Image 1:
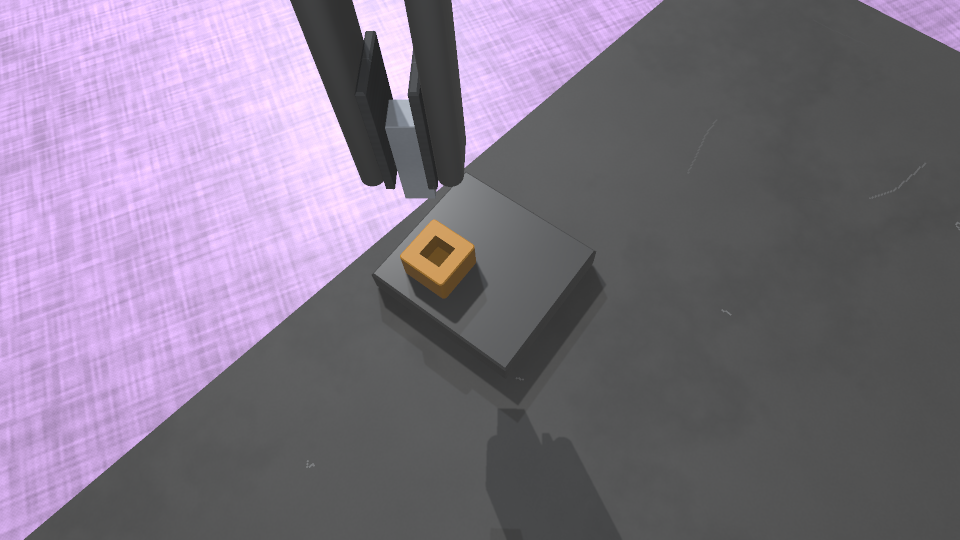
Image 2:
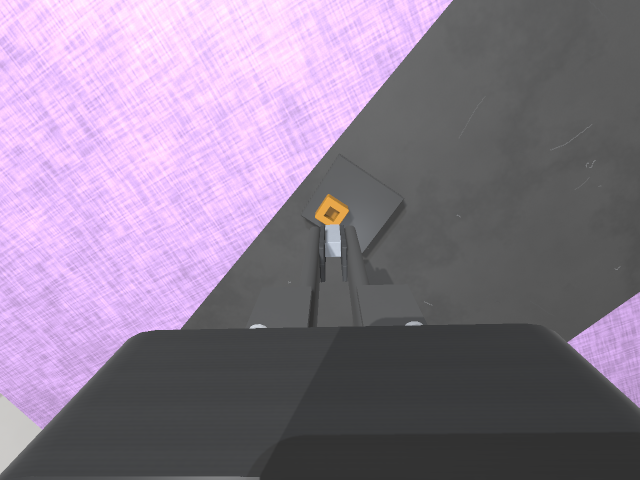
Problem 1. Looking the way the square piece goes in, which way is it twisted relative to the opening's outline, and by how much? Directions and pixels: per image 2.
Counterclockwise, 35°

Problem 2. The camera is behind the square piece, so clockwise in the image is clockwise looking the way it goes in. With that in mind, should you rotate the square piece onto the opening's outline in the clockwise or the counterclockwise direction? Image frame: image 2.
Rotate it in the clockwise direction.
